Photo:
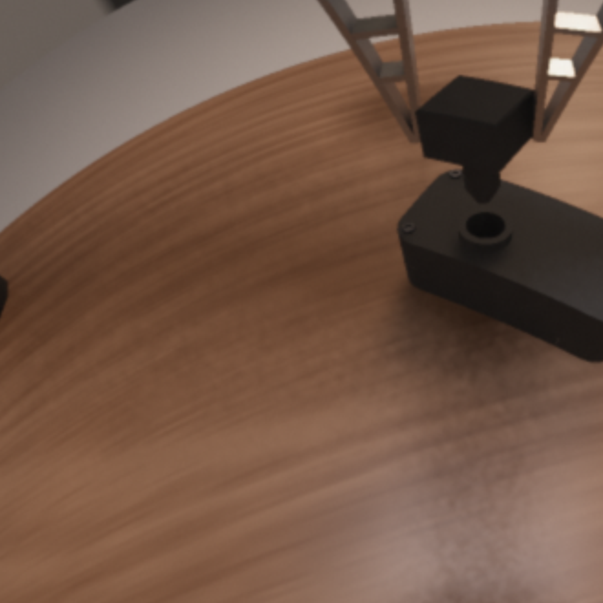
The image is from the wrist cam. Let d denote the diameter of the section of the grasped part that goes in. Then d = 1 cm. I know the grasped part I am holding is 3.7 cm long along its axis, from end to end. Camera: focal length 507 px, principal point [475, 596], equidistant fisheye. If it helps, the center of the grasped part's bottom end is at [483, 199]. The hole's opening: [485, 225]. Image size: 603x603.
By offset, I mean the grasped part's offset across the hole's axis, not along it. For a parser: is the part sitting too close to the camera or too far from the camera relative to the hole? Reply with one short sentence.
It is too close to the camera.
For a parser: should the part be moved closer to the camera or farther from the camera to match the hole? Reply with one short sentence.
It should be moved farther from the camera.
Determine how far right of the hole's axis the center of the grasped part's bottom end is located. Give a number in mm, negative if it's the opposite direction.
-0.7
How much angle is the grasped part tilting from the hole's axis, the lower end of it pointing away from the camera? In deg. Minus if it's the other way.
-1
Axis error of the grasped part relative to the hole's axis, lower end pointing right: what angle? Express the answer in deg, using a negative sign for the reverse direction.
3
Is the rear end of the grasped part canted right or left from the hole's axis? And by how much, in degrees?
left, 3 deg
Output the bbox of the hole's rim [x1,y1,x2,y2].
[465, 212, 505, 238]
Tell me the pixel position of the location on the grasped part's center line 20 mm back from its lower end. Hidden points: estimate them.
[479, 148]
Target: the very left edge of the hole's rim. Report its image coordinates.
[465, 225]
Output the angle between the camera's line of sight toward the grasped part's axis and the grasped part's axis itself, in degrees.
47 deg
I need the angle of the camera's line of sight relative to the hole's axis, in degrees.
43 deg
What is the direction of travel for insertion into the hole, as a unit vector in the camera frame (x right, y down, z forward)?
[0.01, 0.02, 1.00]
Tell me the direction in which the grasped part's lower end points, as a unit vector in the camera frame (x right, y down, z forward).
[0.06, 0.04, 1.00]
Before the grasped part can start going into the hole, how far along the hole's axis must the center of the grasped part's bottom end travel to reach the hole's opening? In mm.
15.1 mm
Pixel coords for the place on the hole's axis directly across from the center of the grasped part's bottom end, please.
[485, 192]
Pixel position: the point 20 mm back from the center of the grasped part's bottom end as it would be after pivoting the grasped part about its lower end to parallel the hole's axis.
[483, 149]
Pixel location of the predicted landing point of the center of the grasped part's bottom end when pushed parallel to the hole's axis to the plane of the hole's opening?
[483, 231]
